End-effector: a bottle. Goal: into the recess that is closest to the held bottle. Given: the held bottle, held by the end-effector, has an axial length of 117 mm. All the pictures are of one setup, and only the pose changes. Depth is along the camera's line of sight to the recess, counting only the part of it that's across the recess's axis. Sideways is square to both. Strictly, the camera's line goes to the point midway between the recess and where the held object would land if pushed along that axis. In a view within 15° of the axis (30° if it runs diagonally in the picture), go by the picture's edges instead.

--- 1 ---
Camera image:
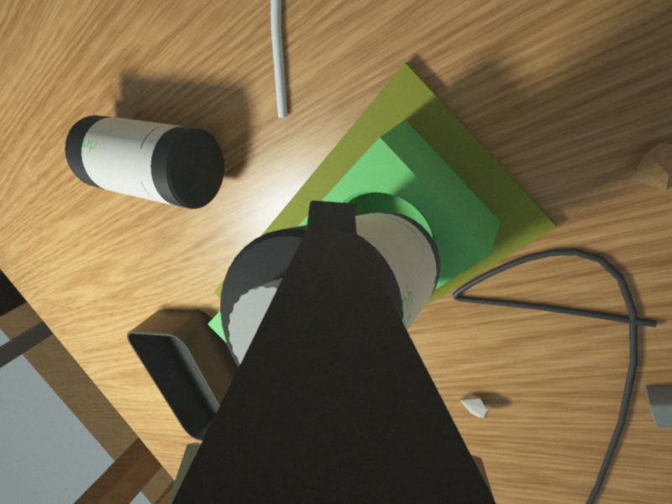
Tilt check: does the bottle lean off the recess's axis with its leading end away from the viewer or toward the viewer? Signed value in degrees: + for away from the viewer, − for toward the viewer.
19.4
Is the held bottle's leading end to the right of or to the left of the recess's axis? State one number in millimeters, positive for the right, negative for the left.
9.7
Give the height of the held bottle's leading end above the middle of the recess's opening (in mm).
11.9 mm

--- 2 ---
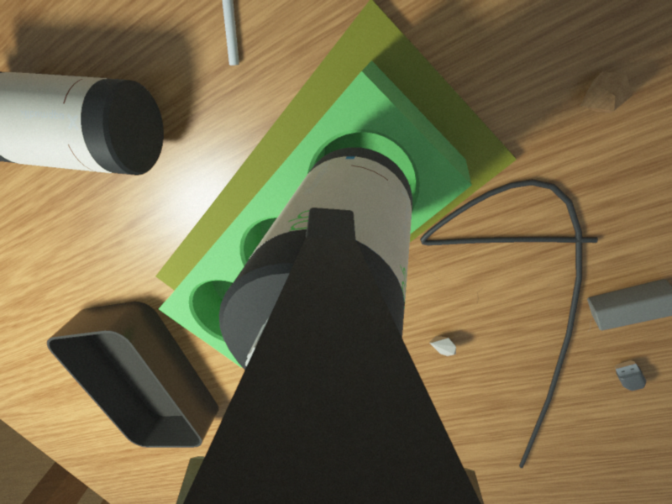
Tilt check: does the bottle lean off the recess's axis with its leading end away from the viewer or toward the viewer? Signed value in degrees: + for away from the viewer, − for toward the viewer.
0.0
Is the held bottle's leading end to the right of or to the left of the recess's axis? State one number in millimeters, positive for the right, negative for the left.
0.0
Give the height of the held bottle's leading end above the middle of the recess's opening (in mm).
18.0 mm

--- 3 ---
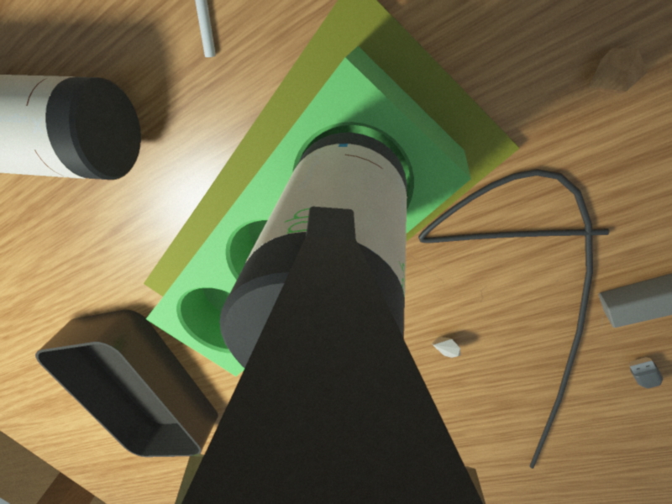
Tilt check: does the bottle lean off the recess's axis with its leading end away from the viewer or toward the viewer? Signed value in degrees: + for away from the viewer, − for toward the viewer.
-2.8
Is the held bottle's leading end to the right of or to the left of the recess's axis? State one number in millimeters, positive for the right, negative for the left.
-0.5
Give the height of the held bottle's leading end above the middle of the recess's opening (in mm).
2.0 mm

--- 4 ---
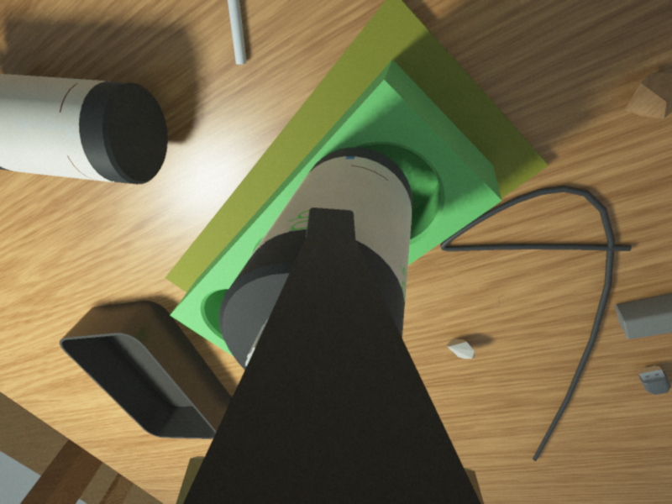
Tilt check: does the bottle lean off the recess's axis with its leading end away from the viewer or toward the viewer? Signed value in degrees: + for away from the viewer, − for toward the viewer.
4.7
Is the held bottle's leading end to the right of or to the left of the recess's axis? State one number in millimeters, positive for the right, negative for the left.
-12.4
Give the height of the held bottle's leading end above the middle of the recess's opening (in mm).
2.3 mm

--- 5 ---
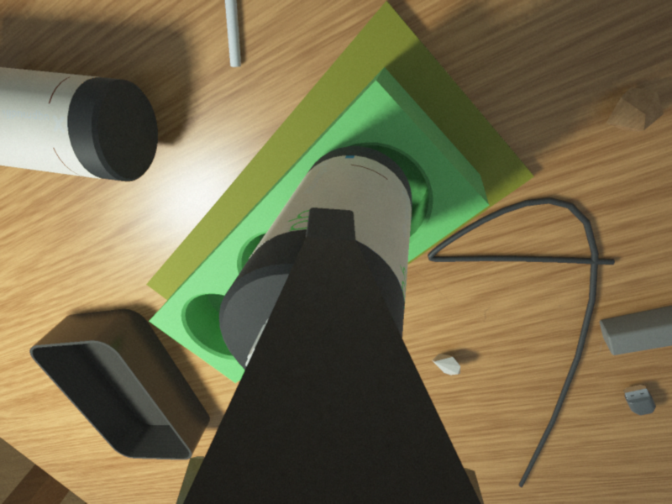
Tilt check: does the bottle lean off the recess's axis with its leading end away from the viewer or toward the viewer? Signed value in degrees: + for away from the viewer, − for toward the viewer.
-0.1
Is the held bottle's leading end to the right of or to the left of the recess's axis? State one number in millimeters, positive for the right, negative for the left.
-7.5
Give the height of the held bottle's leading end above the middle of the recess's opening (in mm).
0.6 mm

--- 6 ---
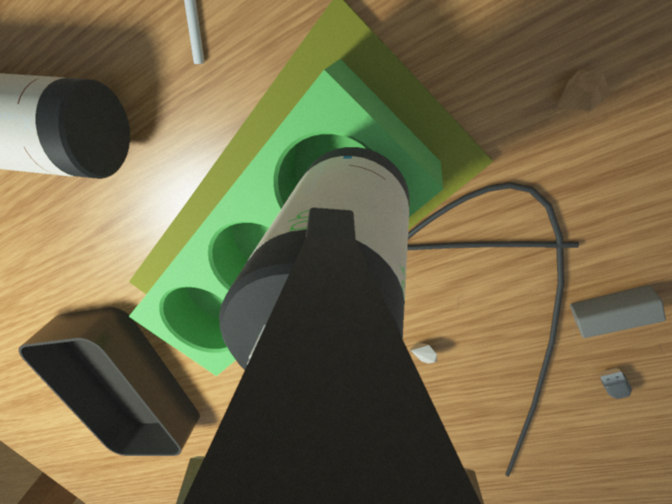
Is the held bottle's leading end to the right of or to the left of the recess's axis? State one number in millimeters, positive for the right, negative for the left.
13.5
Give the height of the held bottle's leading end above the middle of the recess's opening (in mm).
4.8 mm

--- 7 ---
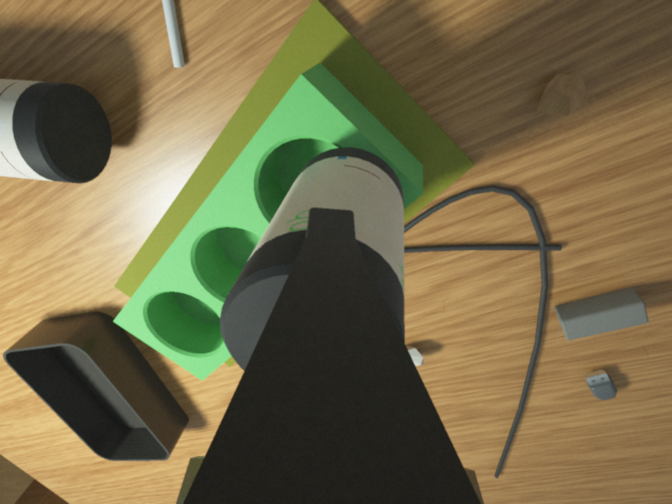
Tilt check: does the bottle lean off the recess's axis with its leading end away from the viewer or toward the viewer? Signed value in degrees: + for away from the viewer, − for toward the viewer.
0.9
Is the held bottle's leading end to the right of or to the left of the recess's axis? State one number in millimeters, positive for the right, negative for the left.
19.1
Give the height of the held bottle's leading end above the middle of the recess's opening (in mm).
1.2 mm

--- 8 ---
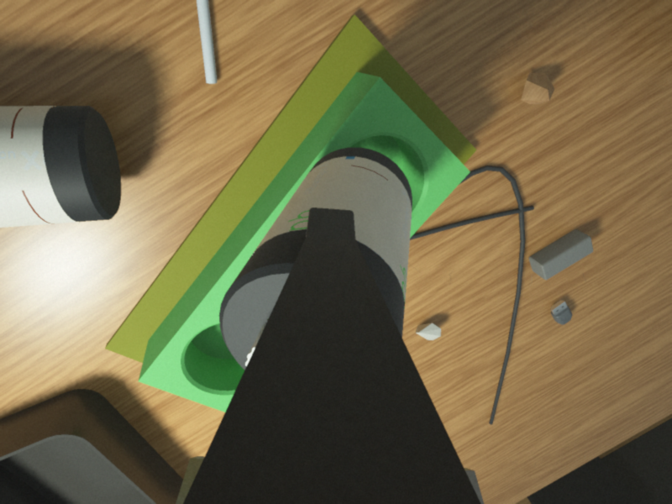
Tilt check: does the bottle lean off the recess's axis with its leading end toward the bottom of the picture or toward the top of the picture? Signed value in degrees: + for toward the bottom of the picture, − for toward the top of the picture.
-4.4
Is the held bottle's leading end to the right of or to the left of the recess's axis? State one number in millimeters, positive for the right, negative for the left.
-19.3
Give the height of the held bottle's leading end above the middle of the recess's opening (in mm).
21.1 mm
